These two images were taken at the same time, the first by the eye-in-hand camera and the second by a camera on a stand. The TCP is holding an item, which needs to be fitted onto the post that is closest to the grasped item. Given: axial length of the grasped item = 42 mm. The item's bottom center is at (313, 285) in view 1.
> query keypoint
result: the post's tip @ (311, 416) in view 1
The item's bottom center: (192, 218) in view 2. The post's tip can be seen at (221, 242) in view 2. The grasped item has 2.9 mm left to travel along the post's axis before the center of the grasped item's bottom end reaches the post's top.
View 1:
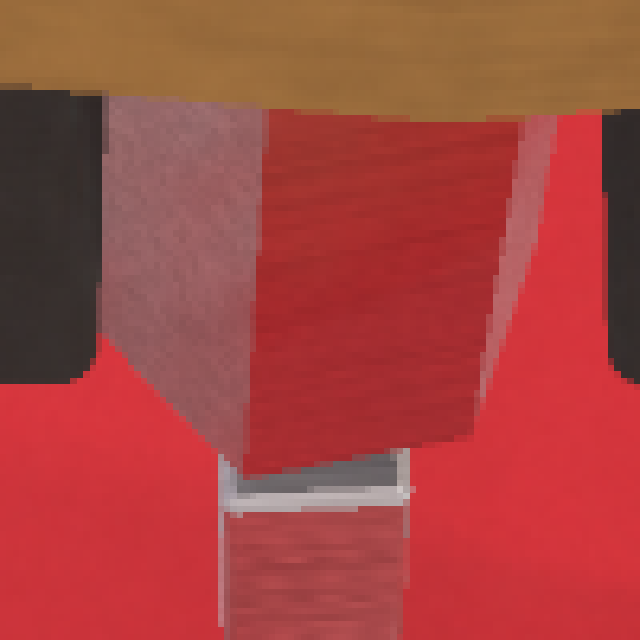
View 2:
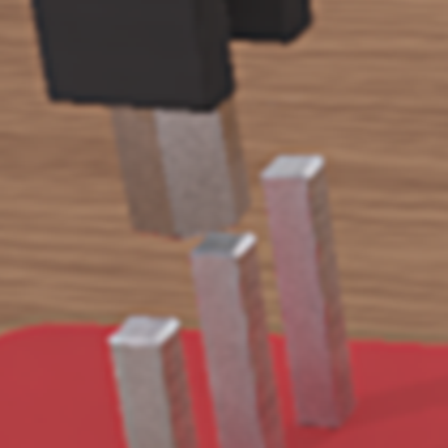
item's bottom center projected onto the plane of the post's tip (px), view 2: (196, 240)
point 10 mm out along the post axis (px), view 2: (210, 167)
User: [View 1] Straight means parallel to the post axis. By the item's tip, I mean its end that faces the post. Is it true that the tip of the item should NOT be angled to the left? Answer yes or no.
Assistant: yes
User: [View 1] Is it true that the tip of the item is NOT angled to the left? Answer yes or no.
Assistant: no
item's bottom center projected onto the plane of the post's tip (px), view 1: (313, 320)
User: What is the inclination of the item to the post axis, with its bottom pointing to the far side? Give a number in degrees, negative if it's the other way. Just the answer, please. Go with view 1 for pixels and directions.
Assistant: -3
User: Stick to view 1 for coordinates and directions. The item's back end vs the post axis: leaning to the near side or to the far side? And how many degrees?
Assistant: far side, 3°
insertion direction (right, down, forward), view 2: [0.05, 0.87, 0.50]
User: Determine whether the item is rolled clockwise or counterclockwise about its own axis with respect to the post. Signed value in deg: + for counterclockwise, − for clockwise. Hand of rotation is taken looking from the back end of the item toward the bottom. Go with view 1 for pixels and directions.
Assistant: +9
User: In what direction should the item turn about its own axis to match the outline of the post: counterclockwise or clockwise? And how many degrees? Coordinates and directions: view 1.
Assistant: clockwise, 9°
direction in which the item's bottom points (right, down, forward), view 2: [0.09, 0.89, 0.46]
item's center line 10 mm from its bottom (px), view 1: (326, 141)
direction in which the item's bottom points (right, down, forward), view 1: [-0.04, 0.46, 0.89]
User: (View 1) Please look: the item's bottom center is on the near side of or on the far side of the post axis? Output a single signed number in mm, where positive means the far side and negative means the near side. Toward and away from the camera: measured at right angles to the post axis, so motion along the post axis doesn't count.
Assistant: +3.5
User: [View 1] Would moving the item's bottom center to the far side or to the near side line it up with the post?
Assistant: near side
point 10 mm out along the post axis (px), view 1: (313, 293)
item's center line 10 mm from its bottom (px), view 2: (178, 142)
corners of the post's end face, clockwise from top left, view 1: (226, 346), (386, 338), (397, 486), (235, 495)
